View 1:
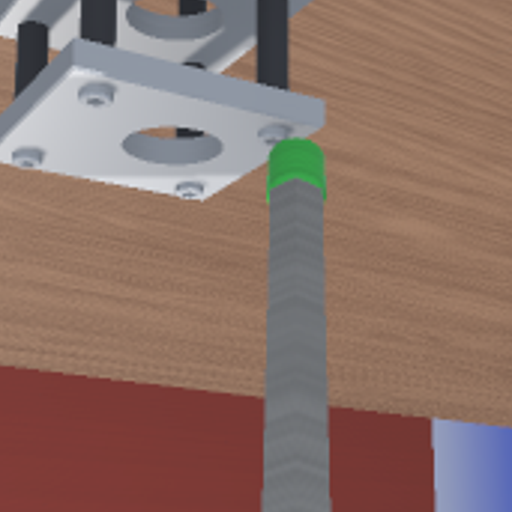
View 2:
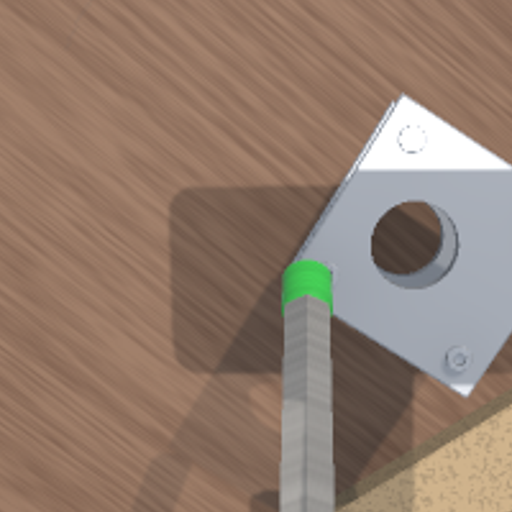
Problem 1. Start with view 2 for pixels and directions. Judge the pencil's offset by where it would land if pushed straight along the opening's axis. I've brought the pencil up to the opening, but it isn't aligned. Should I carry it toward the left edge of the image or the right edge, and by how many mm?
The right edge, 19 mm
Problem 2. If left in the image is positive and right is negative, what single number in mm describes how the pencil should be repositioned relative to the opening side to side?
-19 mm
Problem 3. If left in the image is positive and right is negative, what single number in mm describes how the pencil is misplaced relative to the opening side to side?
+19 mm
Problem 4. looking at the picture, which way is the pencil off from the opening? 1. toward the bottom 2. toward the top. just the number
1
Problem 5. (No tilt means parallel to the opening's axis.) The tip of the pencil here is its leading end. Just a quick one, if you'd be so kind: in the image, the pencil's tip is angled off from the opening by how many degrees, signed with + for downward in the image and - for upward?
-31°
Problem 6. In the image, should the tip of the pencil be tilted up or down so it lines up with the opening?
down
